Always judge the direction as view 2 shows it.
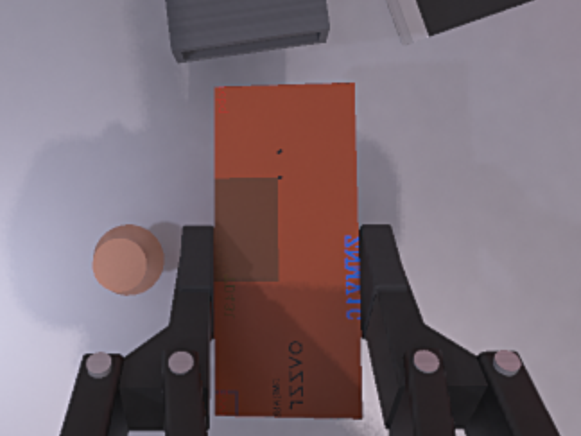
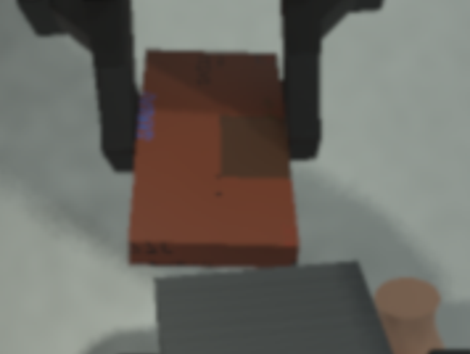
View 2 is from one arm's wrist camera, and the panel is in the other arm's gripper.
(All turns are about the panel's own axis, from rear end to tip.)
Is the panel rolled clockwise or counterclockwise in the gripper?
clockwise
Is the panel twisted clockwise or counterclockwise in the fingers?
clockwise
